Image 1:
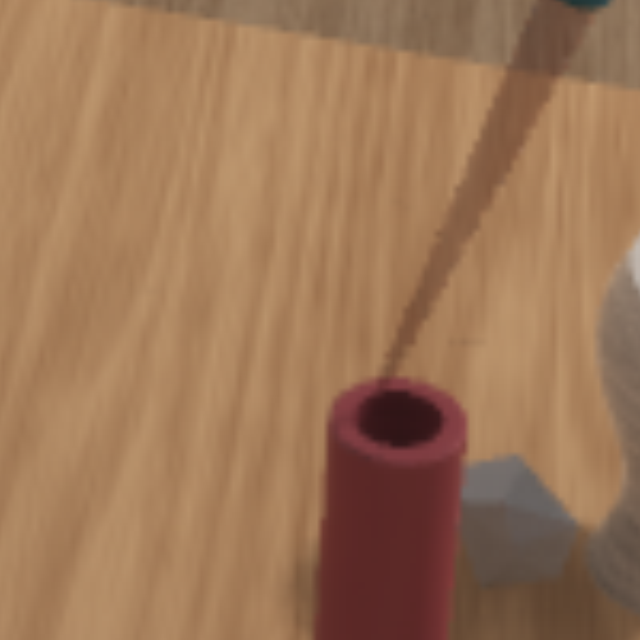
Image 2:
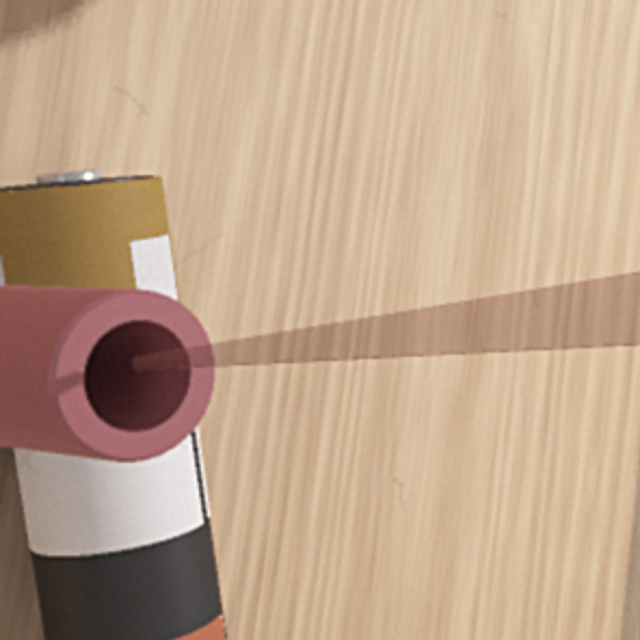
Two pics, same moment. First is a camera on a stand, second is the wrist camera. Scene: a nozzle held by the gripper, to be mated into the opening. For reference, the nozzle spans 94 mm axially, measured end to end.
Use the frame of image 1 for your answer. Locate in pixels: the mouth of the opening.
[398, 418]
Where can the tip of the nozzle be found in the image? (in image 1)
[380, 388]
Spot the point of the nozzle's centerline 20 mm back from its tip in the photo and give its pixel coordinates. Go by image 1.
[457, 230]
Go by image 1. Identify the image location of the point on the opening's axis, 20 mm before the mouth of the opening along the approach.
[410, 265]
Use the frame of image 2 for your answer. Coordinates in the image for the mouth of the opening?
[138, 376]
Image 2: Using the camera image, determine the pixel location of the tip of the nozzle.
[137, 363]
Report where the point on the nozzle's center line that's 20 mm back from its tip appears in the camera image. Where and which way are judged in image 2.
[355, 339]
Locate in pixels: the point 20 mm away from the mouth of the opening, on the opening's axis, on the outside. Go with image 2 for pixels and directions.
[286, 388]
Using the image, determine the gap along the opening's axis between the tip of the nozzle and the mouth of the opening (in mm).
3.1
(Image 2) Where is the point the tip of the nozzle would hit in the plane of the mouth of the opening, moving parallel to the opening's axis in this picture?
[116, 361]
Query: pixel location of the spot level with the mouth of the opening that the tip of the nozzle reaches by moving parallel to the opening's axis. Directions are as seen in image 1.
[378, 411]
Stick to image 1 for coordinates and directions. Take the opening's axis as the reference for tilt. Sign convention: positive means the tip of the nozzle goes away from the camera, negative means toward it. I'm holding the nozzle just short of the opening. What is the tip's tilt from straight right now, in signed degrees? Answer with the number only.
-10.5
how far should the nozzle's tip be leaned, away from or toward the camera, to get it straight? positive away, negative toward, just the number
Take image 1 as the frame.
+10.5°
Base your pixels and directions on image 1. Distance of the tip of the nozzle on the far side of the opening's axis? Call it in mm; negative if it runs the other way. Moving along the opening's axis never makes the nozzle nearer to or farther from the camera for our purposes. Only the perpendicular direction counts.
1.0
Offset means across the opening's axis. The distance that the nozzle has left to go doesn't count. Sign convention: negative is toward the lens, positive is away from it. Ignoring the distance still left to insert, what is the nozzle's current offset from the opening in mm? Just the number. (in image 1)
1.0
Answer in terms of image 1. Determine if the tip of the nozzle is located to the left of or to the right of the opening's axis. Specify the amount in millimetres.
2.1 mm left
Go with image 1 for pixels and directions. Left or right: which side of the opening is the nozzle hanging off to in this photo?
left
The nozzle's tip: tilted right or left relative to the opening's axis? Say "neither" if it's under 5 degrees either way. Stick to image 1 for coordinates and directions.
left
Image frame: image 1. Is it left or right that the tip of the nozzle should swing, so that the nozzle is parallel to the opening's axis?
right
